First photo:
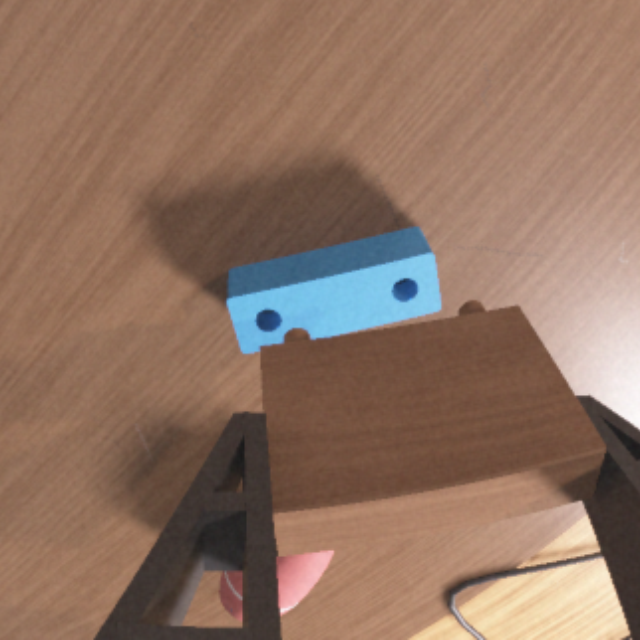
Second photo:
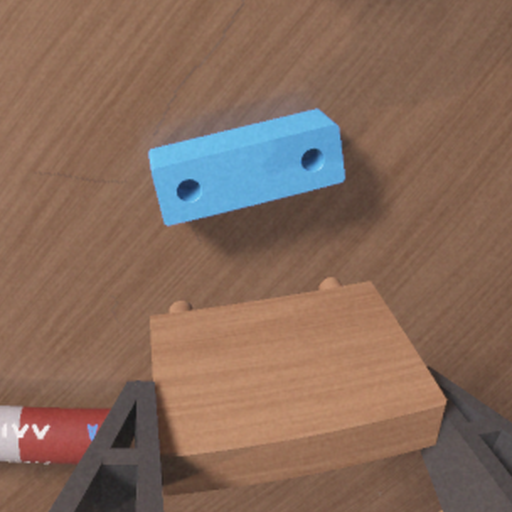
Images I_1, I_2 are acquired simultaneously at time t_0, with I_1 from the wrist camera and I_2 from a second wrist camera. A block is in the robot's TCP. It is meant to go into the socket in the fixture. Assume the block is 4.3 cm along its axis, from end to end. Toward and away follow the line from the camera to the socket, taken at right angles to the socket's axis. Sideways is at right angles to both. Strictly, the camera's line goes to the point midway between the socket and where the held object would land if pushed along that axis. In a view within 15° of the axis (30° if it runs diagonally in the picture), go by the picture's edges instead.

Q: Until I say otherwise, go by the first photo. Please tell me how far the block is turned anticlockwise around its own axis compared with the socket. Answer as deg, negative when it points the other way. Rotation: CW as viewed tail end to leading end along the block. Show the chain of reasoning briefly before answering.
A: Across its leading end, its midline runs from (283, 338) to (482, 307)
Matched to the socket, that would run from (284, 346) to (482, 299)
So it's rolled about 6° clockwise
Answer: -6

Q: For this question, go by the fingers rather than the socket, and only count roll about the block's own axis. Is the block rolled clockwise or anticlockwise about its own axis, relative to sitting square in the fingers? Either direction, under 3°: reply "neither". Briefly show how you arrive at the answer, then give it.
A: Across its leading end, its midline runs from (283, 338) to (482, 307)
Square in the fingers, that would run from (282, 325) to (480, 321)
So it's rolled about 9° anticlockwise
Answer: Anticlockwise

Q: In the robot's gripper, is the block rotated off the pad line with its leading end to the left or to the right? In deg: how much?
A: 0°

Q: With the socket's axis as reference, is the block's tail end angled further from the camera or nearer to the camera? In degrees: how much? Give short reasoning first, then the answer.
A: Leading end at (384, 324)
30 mm back along its center line: (423, 442)
If it were straight, that would be at (419, 441)
The difference has a component of 2.3 px further from the camera
At about 5.06 px/mm, that's 2.3 / 5.06 = 0.5 mm
Its tail end leans asin(0.5 / 30) = 1° that way, so its leading end points nearer to the camera
Answer: Further, 1°

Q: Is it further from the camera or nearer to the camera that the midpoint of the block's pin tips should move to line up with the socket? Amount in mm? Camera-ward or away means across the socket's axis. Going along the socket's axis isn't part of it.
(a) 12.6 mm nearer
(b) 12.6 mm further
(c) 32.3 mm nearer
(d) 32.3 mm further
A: b

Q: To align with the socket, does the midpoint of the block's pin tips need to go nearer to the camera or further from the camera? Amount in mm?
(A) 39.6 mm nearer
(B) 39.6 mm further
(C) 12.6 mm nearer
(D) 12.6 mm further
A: D
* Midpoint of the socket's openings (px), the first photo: (336, 305)
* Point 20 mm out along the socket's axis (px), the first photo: (347, 359)
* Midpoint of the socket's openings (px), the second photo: (252, 175)
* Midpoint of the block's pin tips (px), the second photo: (256, 298)
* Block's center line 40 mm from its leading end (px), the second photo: (303, 442)
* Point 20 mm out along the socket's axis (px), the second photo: (272, 211)
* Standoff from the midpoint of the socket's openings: 29.8 mm
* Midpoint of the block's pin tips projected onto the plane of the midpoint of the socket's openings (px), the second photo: (231, 230)
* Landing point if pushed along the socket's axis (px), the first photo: (360, 246)

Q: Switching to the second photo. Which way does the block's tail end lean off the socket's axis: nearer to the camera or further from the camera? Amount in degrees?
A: Nearer, 1°

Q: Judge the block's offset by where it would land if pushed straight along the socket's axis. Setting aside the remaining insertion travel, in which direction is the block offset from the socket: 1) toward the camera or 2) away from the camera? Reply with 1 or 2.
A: 2

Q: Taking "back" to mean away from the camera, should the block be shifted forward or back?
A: forward

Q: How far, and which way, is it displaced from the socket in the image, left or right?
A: 10.1 mm left

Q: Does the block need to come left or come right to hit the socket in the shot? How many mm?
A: Right, 10.1 mm
